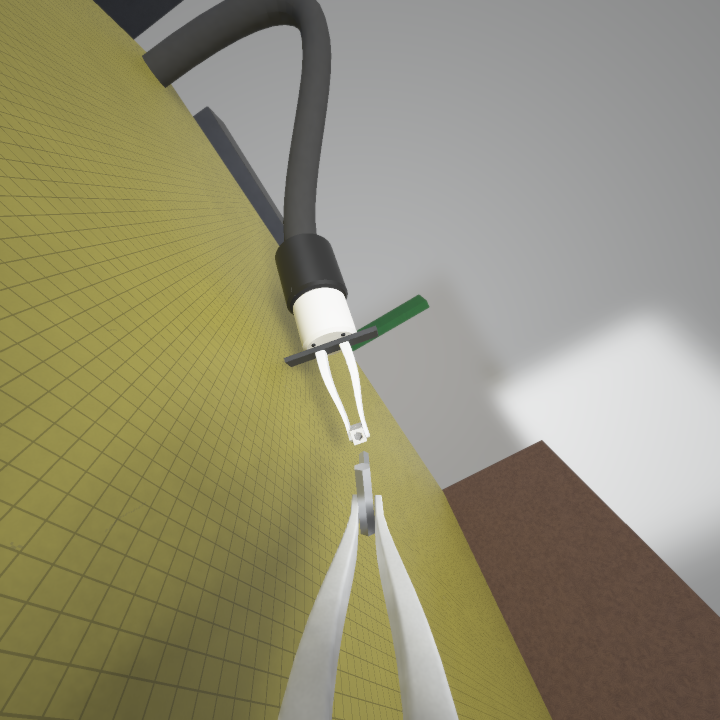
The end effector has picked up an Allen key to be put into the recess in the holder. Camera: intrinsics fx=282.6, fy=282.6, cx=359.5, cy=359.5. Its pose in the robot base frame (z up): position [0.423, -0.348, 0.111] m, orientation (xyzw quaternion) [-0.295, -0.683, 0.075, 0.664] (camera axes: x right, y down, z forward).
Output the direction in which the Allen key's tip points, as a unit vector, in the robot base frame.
[-0.97, 0.23, -0.08]
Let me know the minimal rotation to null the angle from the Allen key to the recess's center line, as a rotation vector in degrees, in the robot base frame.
[0, 0, -3]
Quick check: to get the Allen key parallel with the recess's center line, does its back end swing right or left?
left
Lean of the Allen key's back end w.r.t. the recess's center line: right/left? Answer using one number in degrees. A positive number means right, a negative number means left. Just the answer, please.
2
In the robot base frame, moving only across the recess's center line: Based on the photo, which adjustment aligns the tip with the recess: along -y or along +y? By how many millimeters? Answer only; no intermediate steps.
1 mm +y
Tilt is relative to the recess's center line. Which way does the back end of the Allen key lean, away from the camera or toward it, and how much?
Away from the camera, 2 degrees.
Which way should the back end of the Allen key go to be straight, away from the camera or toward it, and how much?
Toward the camera, 2 degrees.
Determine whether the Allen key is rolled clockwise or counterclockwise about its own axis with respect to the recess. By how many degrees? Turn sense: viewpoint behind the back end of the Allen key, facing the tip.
Unclear from this view: probably between 28° clockwise and 1° counterclockwise. I'd look again from closer, or from another side.
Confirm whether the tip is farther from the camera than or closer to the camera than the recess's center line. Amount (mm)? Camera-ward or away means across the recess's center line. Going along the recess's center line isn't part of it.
6 mm closer
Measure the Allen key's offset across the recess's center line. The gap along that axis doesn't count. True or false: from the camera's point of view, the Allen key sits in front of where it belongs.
True
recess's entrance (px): (358, 436)
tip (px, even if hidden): (363, 455)
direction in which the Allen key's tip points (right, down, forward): [-0.01, -0.07, 1.00]
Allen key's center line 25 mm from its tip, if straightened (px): (363, 470)
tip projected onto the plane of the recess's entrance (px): (364, 430)
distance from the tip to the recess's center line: 8 mm
